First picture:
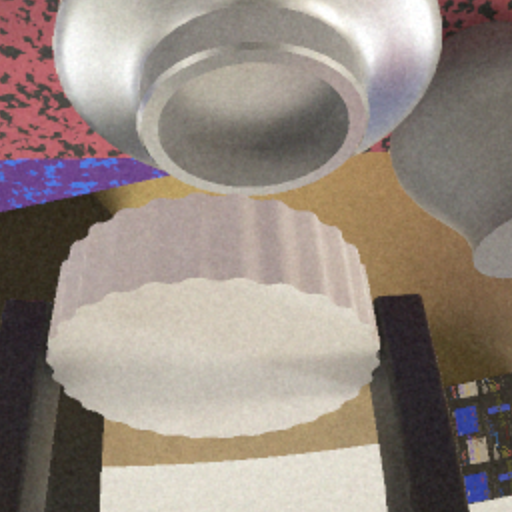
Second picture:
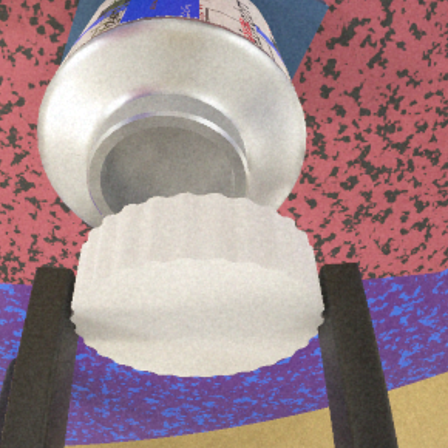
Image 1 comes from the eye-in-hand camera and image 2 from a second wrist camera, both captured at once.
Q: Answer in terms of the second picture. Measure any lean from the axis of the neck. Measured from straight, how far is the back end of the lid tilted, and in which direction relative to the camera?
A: 10°, away from the camera
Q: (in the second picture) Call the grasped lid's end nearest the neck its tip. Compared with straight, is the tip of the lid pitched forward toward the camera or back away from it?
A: The tip is pitched forward toward the camera.
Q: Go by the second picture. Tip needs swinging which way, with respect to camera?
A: Away from the camera.
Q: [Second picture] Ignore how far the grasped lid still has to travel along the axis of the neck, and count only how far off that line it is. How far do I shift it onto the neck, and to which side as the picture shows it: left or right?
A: 9.6 mm to the left
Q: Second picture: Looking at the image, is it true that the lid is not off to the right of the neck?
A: No
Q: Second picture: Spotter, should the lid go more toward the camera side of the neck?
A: No
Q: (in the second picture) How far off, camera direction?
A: 2.6 mm too close to the camera.
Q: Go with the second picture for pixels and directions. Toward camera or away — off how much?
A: 2.6 mm toward the camera.
